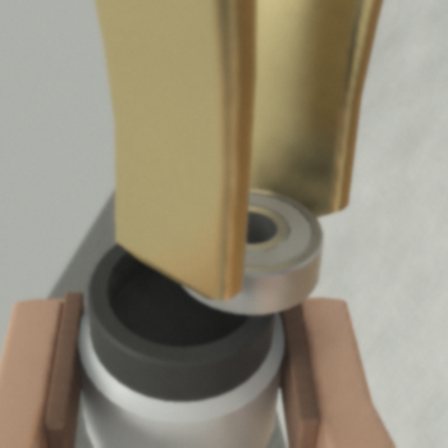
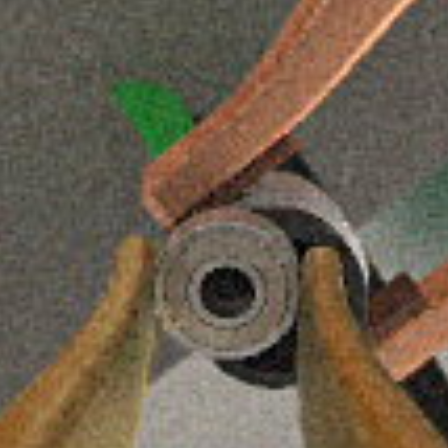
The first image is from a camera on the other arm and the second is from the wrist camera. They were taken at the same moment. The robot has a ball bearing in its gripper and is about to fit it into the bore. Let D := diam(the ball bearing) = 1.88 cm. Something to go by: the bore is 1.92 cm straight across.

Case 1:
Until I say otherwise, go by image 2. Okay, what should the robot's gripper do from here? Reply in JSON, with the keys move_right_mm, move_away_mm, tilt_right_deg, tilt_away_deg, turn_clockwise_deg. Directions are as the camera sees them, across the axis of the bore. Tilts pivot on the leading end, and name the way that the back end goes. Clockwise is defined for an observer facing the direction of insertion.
{"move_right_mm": 5.3, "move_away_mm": 6.8, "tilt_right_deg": 7, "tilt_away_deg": -2, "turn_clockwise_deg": 0}
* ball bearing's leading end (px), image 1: [247, 264]
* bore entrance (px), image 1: [182, 285]
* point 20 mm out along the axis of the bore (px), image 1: [185, 159]
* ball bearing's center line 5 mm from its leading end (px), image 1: [249, 232]
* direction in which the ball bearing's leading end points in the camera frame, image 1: [-0.03, 0.92, 0.40]
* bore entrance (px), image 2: [280, 306]
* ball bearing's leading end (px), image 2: [227, 275]
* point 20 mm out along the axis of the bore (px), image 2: [300, 360]
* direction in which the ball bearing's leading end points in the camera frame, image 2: [0.00, -0.39, 0.92]
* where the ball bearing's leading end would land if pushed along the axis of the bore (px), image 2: [227, 273]
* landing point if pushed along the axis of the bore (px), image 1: [246, 271]
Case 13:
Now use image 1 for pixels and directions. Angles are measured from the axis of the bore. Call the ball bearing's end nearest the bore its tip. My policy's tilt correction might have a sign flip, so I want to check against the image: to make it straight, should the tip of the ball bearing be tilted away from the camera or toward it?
The tip should be tilted away from the camera.
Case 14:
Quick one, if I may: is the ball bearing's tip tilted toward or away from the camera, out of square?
Toward
